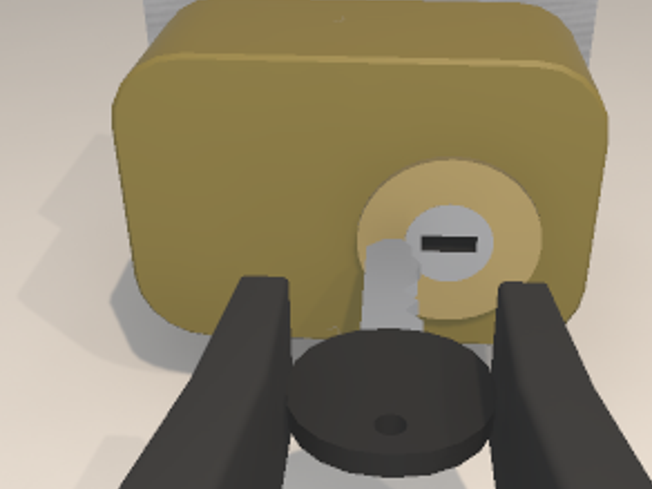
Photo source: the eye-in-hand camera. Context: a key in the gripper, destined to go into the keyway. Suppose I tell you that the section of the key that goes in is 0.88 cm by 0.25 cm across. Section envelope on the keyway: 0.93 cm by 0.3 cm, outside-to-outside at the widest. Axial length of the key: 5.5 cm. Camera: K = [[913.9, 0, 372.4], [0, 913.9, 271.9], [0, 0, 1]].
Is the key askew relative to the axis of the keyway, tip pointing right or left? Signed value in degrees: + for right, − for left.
-1.0
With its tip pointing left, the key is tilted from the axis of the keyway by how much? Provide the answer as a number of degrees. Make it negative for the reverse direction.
1.0
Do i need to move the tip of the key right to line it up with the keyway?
Yes
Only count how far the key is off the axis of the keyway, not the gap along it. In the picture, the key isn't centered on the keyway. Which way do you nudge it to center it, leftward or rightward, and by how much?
Rightward, 9.2 mm
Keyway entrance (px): x=448, y=244
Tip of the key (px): x=393, y=245
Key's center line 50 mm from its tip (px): x=390, y=438
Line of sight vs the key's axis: 27.4°
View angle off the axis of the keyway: 30.3°
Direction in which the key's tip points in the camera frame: [0.03, -0.49, 0.87]
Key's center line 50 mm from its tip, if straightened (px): x=383, y=455
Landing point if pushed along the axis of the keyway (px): x=393, y=244
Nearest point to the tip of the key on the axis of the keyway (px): x=448, y=244
